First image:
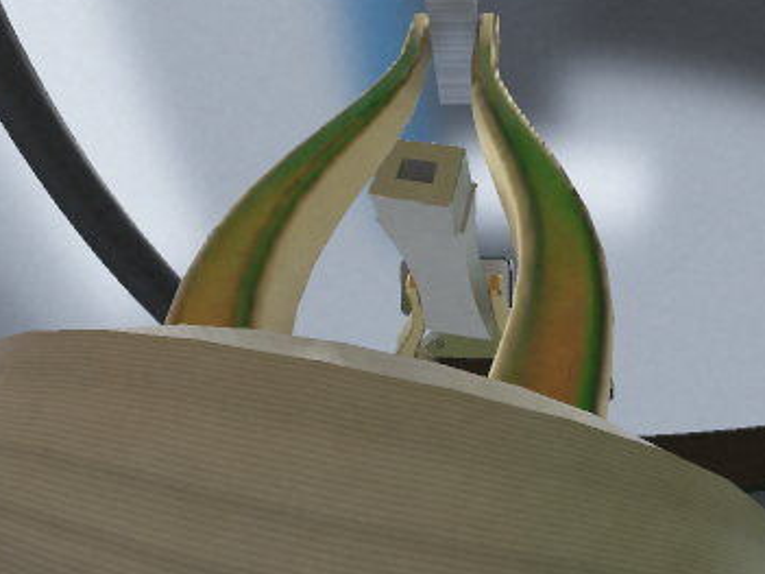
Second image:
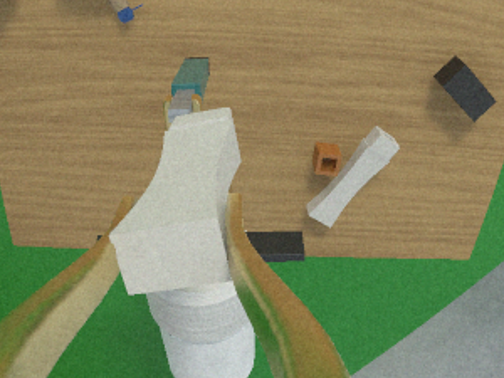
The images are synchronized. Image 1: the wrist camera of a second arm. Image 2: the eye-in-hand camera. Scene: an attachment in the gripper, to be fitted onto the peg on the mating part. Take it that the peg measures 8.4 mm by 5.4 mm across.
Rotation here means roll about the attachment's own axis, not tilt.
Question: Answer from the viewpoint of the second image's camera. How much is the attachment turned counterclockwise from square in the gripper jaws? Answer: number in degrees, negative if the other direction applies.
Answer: 9
